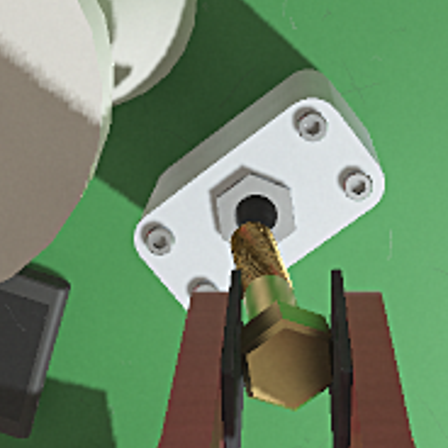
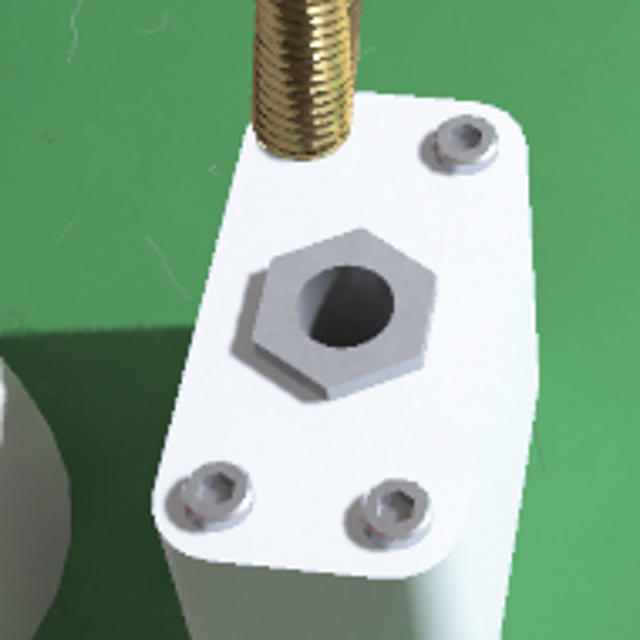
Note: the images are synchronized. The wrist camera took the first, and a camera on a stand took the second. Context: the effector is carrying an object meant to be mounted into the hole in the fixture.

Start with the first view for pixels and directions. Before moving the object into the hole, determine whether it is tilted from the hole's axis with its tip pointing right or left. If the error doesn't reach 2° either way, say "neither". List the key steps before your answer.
Tip at (252, 242)
30 mm back along its center line: (274, 316)
If it were straight, that would be at (245, 306)
The difference has a component of 29.5 px right
At about 6.8 px/mm, that's 29.5 / 6.8 = 4.3 mm
Its rear end leans asin(4.3 / 30) = 8° that way, so its tip points left
Answer: left
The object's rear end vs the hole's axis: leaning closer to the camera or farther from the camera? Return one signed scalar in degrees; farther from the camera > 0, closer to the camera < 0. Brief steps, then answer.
Tip at (252, 242)
30 mm back along its center line: (274, 316)
If it were straight, that would be at (245, 306)
The difference has a component of 8.0 px farther from the camera
At about 6.31 px/mm, that's 8.0 / 6.31 = 1.3 mm
Its rear end leans asin(1.3 / 30) = 2° that way, so its tip points closer to the camera
Answer: 2
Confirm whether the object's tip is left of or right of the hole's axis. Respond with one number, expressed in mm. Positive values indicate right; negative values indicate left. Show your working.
Tip at (252, 242), hole at (255, 215)
Gap along the axis ≈ 23.1 mm
Pushed straight in, it lands at (255, 205)
Its miss has a component of 1.1 px left
Scale that way ≈ 5.13 px/mm
Offset = 1.1 / 5.13 = 0.2 mm
Answer: -0.2
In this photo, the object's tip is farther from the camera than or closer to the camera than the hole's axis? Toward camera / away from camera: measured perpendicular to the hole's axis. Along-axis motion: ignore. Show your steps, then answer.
The first view: tip at (252, 242), hole at (255, 215)
The second view: tip at (301, 125), hole at (344, 306)
Let g be the gap along the axis, d the offset away from the first view's camera, and s the offset to the right in the first view
s ≈ -0.2 mm
In the first view it looks 4.7 mm out along the axis: 0.29 g + 0.96 d = 4.7
In the second view it looks 14.4 mm out along the axis: 0.57 g - 0.72 d + 0.4 s = 14.4
Solving: g = 22.9 mm, d = -2.0 mm
Answer: closer
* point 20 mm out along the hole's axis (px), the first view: (252, 247)
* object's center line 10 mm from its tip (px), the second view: (306, 38)
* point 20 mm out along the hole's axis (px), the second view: (322, 163)
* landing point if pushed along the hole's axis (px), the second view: (329, 292)
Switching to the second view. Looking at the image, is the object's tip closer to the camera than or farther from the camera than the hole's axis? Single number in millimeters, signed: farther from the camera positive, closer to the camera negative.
1.6
